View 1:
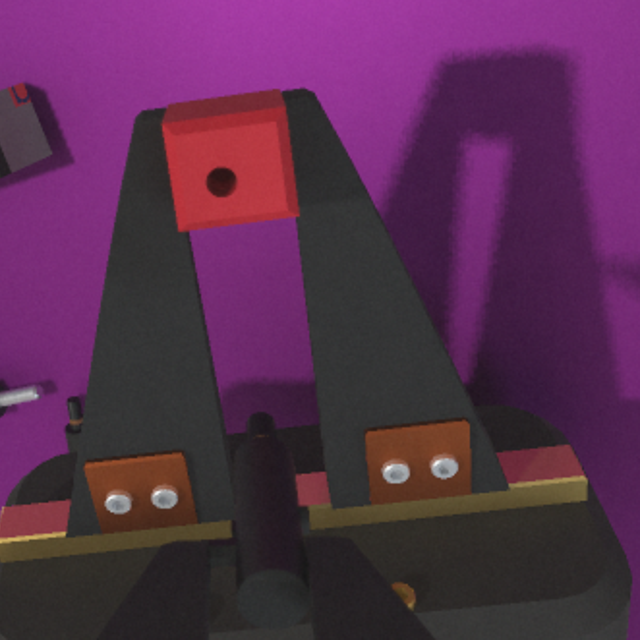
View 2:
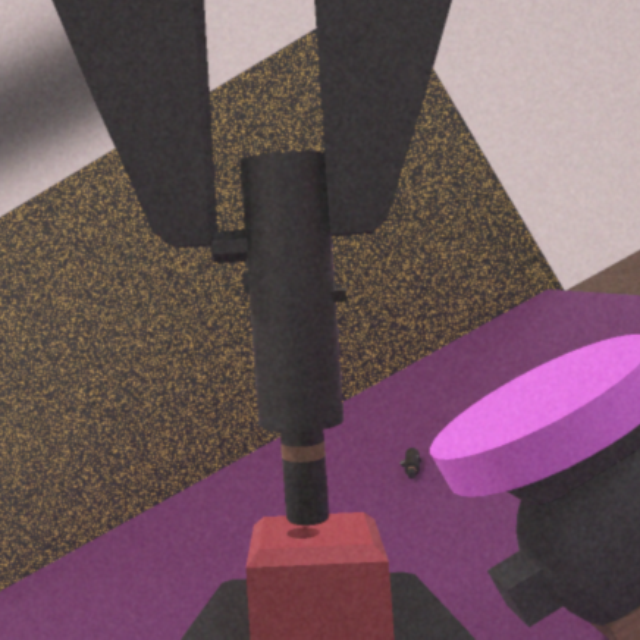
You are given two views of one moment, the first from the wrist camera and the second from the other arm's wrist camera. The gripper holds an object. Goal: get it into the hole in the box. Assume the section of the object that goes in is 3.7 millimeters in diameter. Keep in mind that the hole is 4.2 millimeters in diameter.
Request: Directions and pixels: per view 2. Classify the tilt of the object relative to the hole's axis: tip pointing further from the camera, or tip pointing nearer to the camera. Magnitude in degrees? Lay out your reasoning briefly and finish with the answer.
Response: If it were straight, the object would be seen about 73° from end-on
It's seen about 69° from end-on
Its rear end leans 73 - 69 = 4° nearer to the camera, so its tip points further from the camera
Final answer: 4° further
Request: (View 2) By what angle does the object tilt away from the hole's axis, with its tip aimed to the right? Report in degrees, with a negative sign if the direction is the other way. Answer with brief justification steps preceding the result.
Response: Tip at [308, 517]
30 mm back along its center line: [283, 163]
If it were straight, that would be at [284, 166]
The difference has a component of 1.4 px to the left
At about 11.8 px/mm, that's 1.4 / 11.8 = 0.1 mm
Its rear end leans asin(0.1 / 30) = 0° that way
Final answer: 0
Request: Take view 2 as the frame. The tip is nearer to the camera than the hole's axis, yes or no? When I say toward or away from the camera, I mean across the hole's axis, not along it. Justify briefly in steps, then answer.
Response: View 2: tip at [308, 517], hole at [303, 532]
View 1: tip at [260, 423], hole at [221, 182]
Let g be the gap along the axis, d the offset away from view 2's camera, and s the offset to the right in view 2
s ≈ 0.6 mm
In view 2 it looks 1.2 mm out along the axis: 0.95 g + 0.31 d = 1.2
In view 1 it looks 31.0 mm out along the axis: 0.26 g - 0.95 d - 0.16 s = 31.0
Solving: g = 11.0 mm, d = -29.7 mm
Final answer: yes
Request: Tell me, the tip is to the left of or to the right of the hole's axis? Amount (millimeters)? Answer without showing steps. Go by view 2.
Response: 0.6 mm right
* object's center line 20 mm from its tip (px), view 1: [268, 528]
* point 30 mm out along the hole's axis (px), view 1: [220, 258]
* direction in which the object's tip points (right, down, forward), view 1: [0.03, -0.29, 0.96]
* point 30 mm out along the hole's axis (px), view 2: [287, 294]
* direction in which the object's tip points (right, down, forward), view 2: [0.07, 1.00, 0.03]
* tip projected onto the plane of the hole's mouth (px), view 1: [257, 383]
